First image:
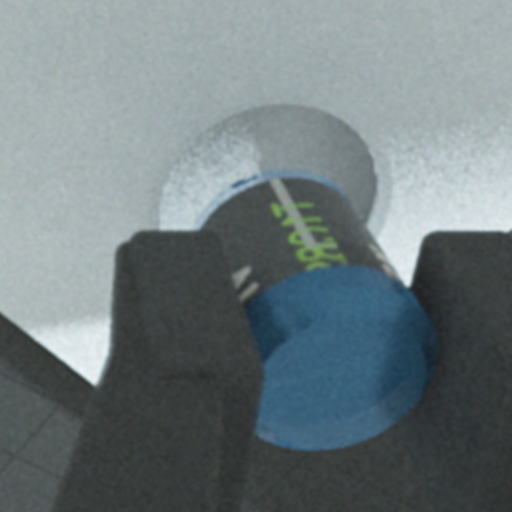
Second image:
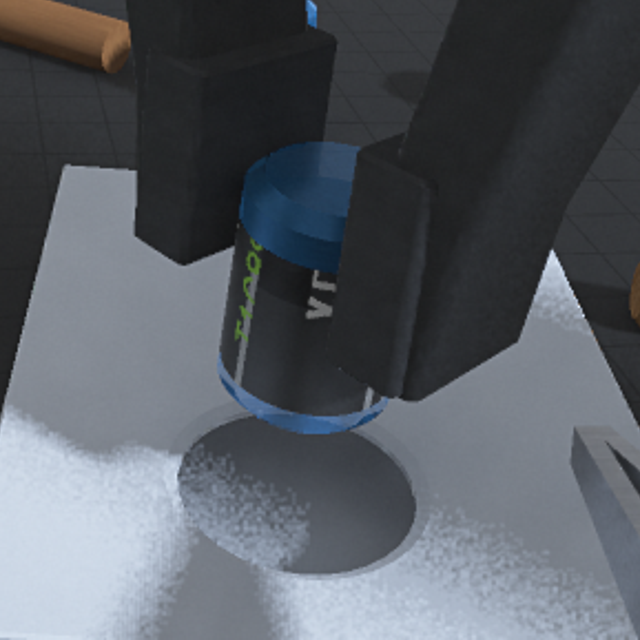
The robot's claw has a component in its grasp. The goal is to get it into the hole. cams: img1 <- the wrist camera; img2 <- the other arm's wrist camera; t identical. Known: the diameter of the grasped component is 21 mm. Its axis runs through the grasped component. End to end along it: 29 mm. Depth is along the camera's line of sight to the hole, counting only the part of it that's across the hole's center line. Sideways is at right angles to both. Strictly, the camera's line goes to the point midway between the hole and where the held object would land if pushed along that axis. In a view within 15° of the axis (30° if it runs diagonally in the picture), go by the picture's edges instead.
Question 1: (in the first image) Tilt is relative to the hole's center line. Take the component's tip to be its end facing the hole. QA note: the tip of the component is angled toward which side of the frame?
Left
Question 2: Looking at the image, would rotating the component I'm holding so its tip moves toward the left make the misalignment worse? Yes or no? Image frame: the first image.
Yes
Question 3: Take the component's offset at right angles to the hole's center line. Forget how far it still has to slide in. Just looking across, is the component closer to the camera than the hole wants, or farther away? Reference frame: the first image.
closer
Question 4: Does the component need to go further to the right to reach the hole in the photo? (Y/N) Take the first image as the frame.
Y
